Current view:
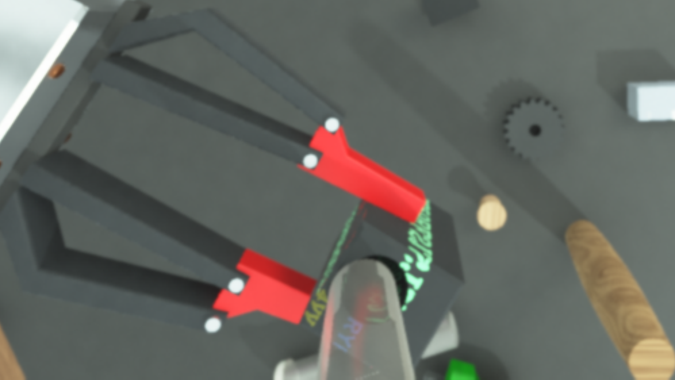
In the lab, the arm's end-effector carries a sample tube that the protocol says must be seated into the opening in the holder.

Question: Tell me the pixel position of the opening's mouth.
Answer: (375, 289)
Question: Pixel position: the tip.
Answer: (362, 293)
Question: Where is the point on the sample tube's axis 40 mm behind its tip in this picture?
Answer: (364, 356)
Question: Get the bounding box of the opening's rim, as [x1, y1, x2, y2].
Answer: [341, 255, 408, 324]
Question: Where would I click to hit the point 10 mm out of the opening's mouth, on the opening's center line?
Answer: (372, 305)
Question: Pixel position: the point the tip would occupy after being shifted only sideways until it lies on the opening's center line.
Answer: (374, 292)
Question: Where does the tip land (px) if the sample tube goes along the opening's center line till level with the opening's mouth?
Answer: (363, 290)
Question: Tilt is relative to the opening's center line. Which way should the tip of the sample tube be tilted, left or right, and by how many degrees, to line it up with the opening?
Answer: Right, 6 degrees
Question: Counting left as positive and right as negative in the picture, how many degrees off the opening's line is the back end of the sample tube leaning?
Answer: -6°
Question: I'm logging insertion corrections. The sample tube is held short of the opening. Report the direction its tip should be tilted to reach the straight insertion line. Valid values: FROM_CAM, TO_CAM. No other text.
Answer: TO_CAM
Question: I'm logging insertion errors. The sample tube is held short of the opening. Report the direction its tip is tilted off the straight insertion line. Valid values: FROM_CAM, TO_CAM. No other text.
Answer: FROM_CAM
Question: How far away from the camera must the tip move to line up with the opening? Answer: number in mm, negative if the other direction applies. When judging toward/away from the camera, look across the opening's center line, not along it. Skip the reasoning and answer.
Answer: -1.1
